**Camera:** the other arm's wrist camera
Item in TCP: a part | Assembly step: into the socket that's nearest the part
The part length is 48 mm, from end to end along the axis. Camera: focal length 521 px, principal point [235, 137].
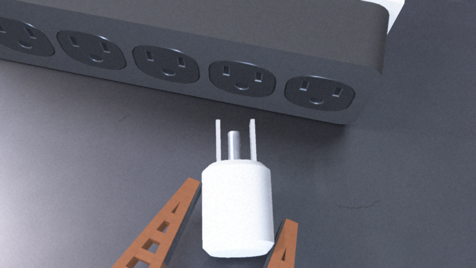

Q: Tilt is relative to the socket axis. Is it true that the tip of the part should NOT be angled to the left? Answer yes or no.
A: yes

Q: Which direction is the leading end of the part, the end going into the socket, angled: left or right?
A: left

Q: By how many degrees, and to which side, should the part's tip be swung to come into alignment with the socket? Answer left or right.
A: 13 degrees, right

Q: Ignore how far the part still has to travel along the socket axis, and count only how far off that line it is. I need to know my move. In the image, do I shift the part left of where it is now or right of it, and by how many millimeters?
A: Left of it, 1.1 mm
